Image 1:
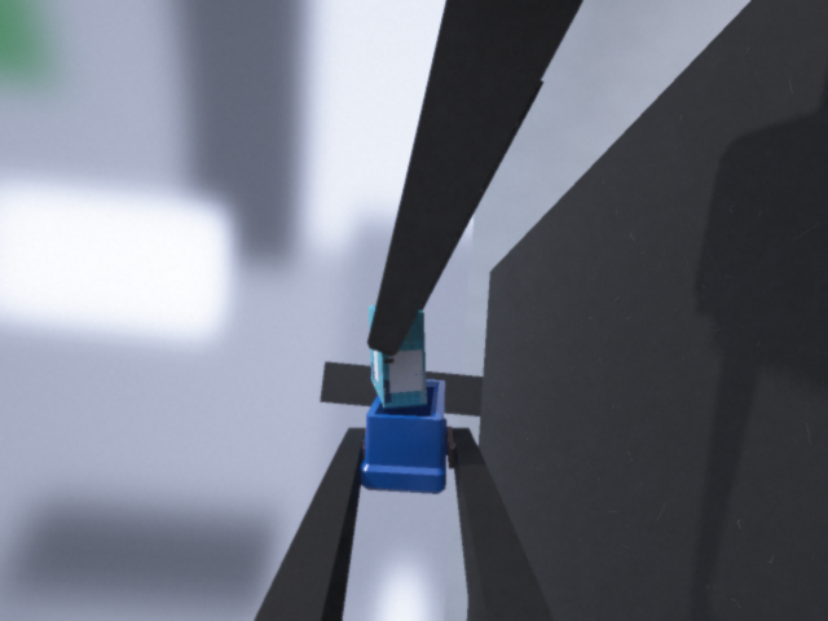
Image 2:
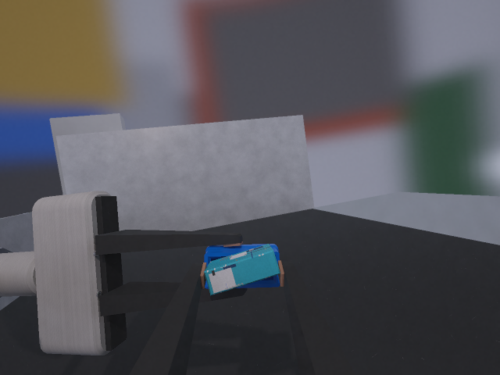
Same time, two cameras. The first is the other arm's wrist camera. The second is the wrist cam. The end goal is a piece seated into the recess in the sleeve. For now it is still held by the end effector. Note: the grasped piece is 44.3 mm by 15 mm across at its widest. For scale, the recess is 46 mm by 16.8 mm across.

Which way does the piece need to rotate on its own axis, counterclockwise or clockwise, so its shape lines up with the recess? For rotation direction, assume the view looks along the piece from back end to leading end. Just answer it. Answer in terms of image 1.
clockwise

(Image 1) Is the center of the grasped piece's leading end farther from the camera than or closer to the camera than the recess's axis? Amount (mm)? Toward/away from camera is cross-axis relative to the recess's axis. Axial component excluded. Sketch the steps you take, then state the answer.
Image 1: leading end at (396, 392), recess at (411, 395)
Image 2: leading end at (242, 262), recess at (242, 270)
Let g be the gap along the axis, d the offset away from image 1's camera, and s the offset to the right in image 1
s ≈ -5.9 mm
In image 1 it looks 1.1 mm out along the axis: 0.96 g + 0.27 d = 1.1
In image 2 it looks 0.1 mm across the axis (right is positive): 0.99 d + 0.14 s = 0.1
Solving: g = 0.9 mm, d = 0.9 mm
Answer: farther, 0.9 mm

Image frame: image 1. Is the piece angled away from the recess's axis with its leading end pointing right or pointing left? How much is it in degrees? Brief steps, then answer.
Leading end at (396, 392)
10 mm back along its center line: (395, 367)
If it were straight, that would be at (396, 367)
The difference has a component of 1.4 px left
At about 2.56 px/mm, that's 1.4 / 2.56 = 0.5 mm
Its back end leans asin(0.5 / 10) = 3° that way, so its leading end points right
Answer: right, 3 deg

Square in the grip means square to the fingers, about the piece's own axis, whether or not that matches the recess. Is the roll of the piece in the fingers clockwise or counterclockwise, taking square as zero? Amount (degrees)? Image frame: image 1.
counterclockwise, 16 deg
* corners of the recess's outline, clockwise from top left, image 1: (396, 380), (434, 382), (429, 414), (380, 412)
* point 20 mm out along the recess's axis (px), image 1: (412, 344)
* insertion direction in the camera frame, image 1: [-0.02, 1.00, 0.08]
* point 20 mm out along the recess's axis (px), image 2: (242, 278)
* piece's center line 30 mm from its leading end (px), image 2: (242, 271)
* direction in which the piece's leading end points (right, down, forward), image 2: [-0.02, 0.09, 1.00]
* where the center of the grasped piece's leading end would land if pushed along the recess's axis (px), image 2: (242, 262)
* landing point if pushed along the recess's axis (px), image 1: (396, 394)
